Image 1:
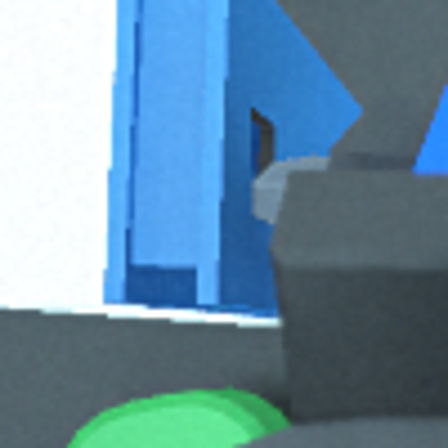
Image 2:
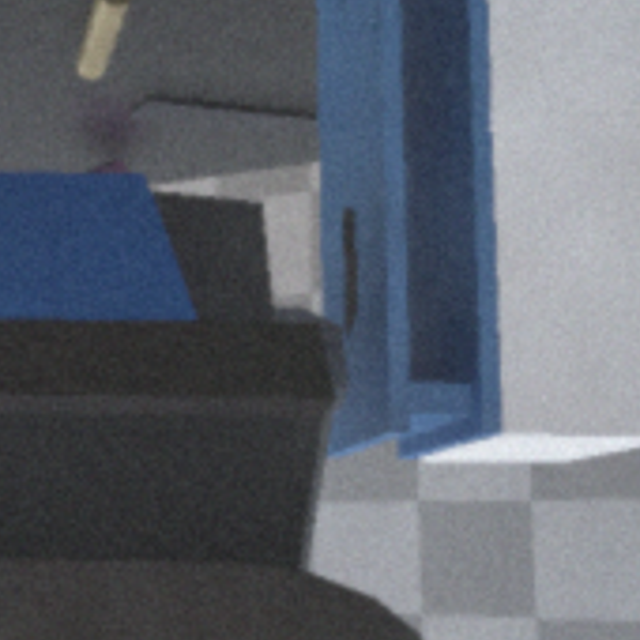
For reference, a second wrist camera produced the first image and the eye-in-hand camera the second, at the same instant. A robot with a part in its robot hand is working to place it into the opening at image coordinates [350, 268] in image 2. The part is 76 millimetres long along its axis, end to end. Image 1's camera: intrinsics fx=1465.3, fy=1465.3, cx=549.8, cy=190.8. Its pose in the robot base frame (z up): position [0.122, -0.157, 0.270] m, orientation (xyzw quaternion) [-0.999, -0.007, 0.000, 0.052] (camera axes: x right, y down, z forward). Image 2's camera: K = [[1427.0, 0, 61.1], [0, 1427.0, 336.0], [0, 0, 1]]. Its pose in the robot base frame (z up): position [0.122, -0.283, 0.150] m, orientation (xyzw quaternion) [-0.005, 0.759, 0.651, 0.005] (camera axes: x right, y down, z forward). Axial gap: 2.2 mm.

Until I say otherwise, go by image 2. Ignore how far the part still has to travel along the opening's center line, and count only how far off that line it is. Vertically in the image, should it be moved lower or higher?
Higher
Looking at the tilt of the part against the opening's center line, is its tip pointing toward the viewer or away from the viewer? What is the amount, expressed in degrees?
Away, 5.6 degrees
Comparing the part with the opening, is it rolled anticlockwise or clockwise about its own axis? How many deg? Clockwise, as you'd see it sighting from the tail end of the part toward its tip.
Anticlockwise, 19.8 degrees
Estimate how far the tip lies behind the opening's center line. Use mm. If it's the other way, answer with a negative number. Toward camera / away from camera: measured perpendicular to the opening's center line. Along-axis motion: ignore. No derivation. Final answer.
-7.1
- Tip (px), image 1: (263, 189)
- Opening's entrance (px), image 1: (263, 148)
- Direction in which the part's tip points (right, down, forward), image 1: [-0.99, -0.11, 0.01]
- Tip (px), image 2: (340, 362)
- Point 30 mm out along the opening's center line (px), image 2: (62, 264)
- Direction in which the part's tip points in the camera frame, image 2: [0.99, 0.03, 0.10]
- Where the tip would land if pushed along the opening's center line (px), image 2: (363, 362)
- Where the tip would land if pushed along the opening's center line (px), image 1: (239, 189)
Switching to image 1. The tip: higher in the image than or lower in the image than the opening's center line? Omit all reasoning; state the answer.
Lower
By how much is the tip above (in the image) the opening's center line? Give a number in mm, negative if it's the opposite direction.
-4.1
